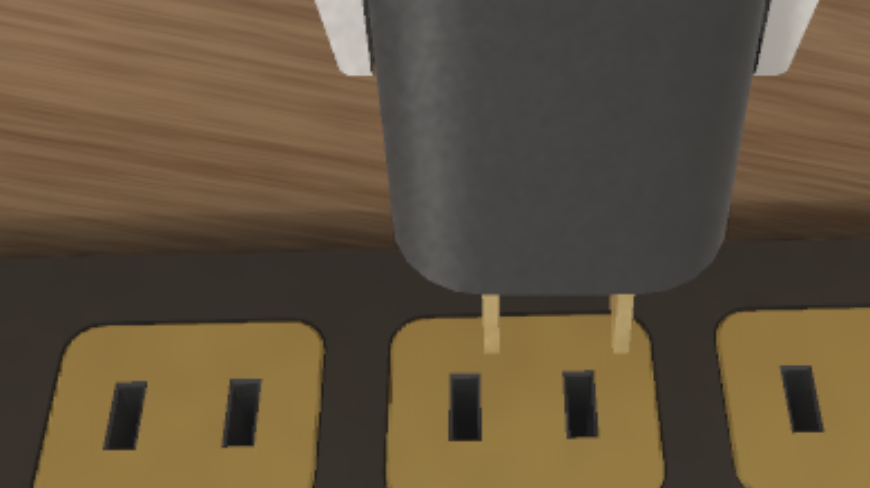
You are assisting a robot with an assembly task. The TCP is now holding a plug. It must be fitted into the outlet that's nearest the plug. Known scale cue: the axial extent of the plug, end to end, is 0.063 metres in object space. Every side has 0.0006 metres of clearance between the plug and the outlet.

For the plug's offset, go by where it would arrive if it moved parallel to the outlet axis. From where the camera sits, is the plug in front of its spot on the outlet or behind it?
in front

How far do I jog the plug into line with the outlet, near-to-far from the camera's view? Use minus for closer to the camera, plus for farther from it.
+0.8 mm

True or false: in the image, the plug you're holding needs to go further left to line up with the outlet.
True

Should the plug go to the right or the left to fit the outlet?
It should go to the left.

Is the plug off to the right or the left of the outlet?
It's off to the right.
